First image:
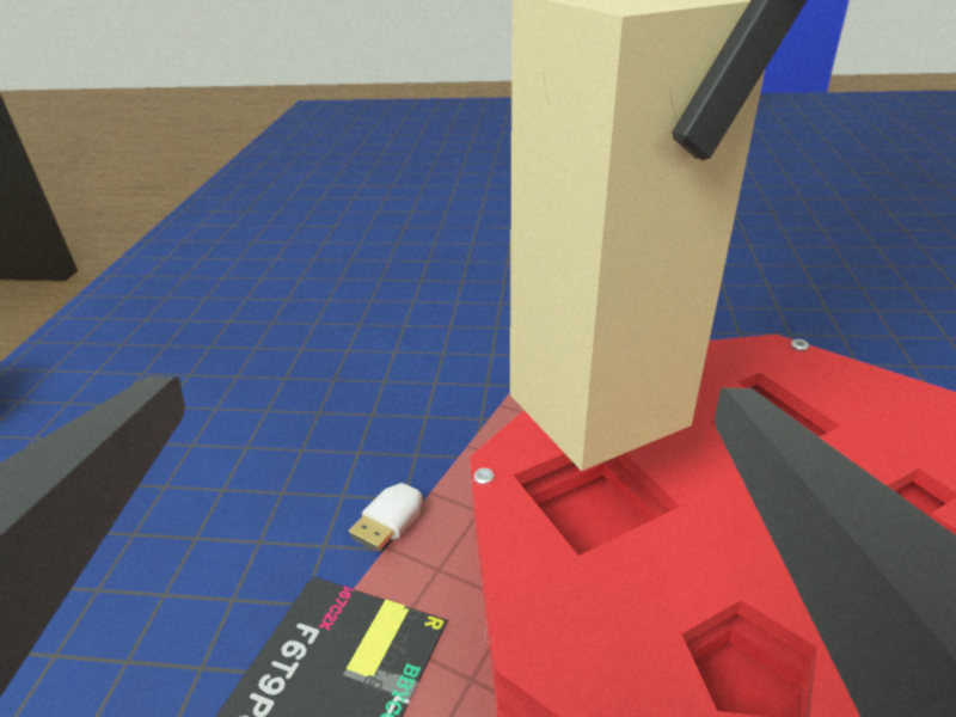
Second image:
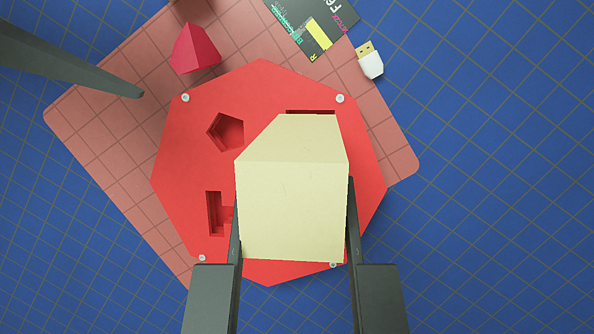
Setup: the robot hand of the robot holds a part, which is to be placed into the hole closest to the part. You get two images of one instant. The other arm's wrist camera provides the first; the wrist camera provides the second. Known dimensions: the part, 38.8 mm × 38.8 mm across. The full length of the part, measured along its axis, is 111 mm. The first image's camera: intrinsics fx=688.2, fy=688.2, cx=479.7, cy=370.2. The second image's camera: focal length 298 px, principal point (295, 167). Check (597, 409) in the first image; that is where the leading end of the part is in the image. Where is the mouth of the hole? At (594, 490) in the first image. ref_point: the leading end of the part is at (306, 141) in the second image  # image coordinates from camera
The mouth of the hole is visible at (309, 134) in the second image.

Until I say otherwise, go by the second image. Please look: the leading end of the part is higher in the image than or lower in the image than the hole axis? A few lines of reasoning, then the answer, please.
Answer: Tip at (306, 141), hole at (309, 134)
Gap along the axis ≈ 36.2 mm
Pushed straight in, it lands at (309, 132)
Its miss has a component of 1.8 px toward the top of the picture
Scale that way ≈ 1.2 px/mm
Offset = 1.8 / 1.2 = 1.5 mm
So: Higher
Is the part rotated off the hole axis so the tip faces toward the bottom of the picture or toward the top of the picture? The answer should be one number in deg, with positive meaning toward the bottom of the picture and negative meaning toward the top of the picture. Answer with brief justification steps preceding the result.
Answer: Tip at (306, 141)
50 mm back along its center line: (302, 162)
If it were straight, that would be at (302, 160)
The difference has a component of 2.3 px toward the bottom of the picture
At about 1.75 px/mm, that's 2.3 / 1.75 = 1.3 mm
Its rear end leans asin(1.3 / 50) = 1° that way, so its tip points toward the top of the picture
So: -1
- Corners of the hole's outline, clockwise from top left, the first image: (512, 475), (606, 435), (680, 506), (578, 556)
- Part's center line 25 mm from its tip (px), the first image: (604, 340)
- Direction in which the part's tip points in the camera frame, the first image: [0.02, 0.81, 0.58]
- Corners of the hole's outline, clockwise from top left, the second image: (285, 109), (335, 110), (333, 158), (286, 157)
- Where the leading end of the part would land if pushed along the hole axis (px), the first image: (591, 493)
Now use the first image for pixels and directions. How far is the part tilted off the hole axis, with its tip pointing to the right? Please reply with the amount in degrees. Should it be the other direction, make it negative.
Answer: -1
